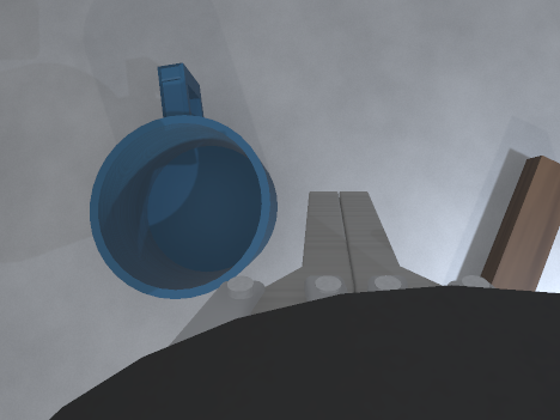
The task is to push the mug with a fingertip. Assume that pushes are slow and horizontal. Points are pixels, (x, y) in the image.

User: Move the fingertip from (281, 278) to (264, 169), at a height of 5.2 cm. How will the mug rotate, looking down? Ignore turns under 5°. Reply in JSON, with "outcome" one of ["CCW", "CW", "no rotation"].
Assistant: {"outcome": "CCW"}
